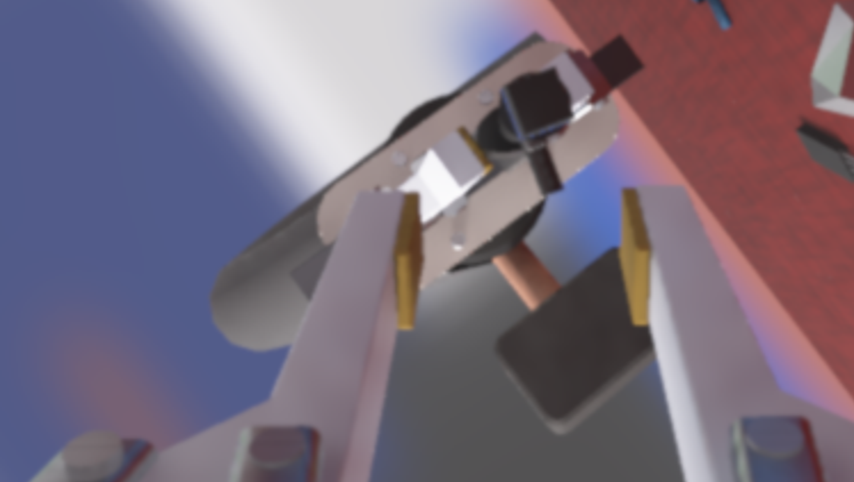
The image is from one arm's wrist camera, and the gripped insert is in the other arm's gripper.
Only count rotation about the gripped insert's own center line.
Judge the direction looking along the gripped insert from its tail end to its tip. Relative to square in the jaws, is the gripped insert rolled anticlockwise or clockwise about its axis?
Anticlockwise
